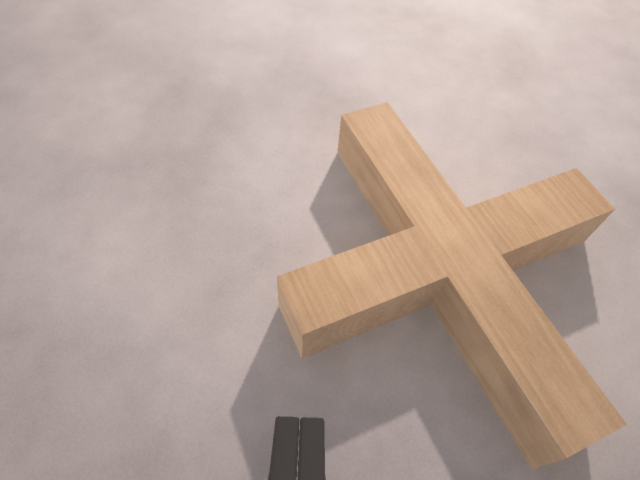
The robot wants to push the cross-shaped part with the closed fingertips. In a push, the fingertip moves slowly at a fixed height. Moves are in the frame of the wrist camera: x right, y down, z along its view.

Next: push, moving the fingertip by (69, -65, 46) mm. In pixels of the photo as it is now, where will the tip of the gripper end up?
(478, 215)

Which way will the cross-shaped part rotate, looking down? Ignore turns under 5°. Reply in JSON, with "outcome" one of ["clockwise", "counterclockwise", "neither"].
{"outcome": "neither"}
